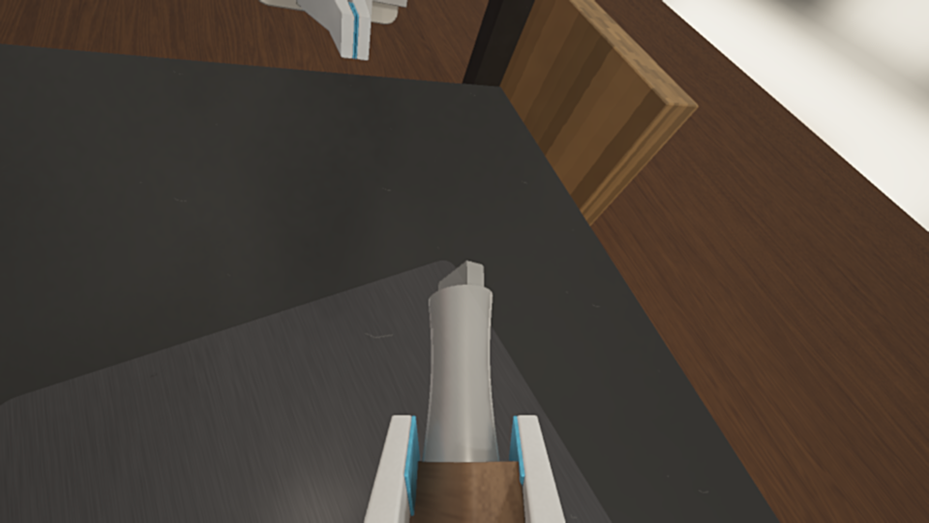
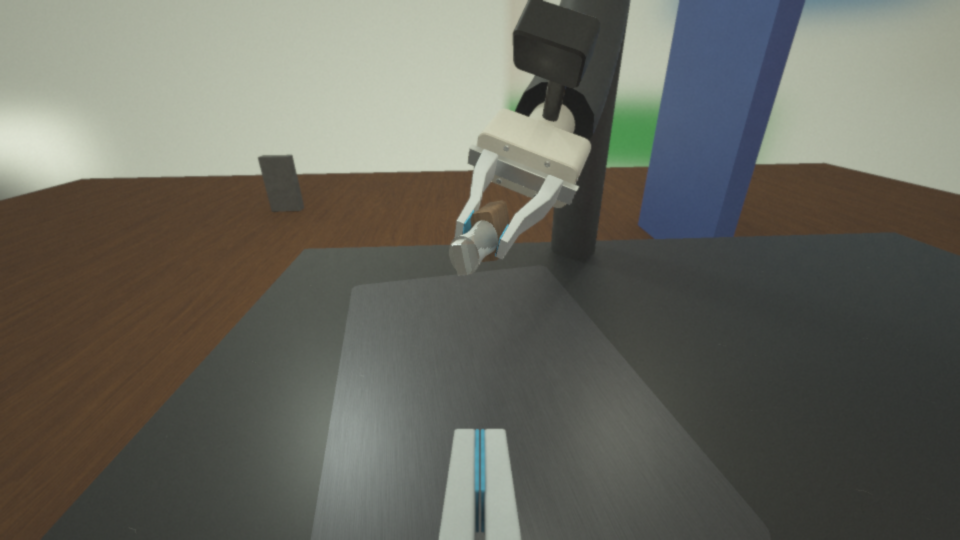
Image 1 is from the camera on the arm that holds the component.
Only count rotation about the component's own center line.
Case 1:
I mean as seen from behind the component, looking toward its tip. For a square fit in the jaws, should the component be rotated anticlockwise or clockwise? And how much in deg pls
30.6° anticlockwise
